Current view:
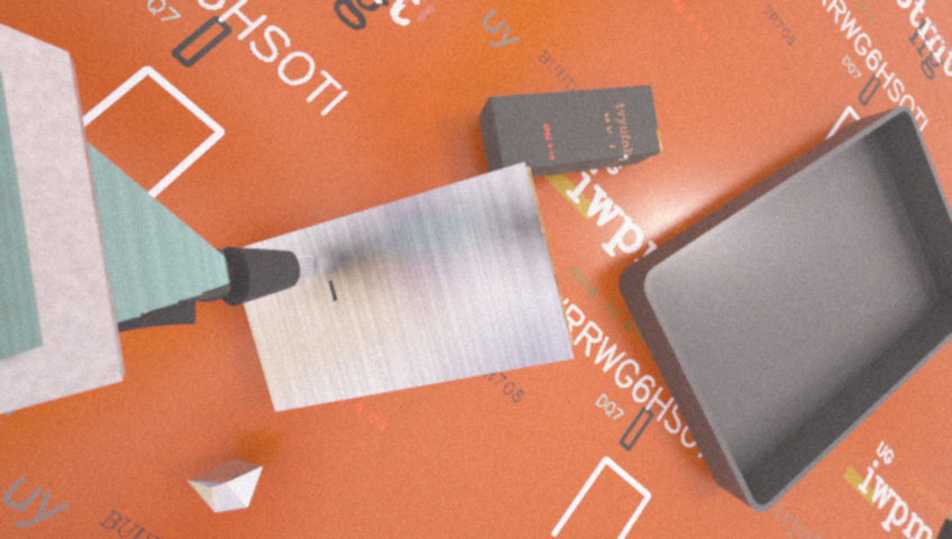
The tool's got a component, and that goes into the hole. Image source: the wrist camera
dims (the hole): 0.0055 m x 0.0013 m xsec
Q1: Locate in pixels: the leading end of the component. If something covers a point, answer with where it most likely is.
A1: (312, 266)
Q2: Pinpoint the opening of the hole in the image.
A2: (332, 290)
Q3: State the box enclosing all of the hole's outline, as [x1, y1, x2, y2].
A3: [327, 280, 337, 301]
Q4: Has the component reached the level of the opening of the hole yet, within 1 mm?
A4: yes
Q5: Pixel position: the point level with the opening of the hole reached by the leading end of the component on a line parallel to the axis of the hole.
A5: (313, 265)
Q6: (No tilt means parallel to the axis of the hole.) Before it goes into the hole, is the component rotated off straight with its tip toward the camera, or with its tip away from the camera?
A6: It's rotated with its tip toward the camera.
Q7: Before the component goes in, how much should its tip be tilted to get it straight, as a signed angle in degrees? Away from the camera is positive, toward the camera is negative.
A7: +8.8°
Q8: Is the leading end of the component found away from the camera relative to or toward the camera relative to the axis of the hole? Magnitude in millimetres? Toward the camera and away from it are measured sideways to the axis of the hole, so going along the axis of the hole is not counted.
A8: away, 3.5 mm
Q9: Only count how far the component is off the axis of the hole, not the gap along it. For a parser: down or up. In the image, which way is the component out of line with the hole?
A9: up
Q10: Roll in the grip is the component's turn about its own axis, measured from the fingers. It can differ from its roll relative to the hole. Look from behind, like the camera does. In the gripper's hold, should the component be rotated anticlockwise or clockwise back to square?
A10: It should be rotated anticlockwise by 22.0 degrees.
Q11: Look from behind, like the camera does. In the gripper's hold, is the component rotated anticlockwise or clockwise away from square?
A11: It's rotated clockwise by 22.0 degrees.
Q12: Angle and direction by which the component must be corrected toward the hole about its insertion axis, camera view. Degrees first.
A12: 22.2° counterclockwise
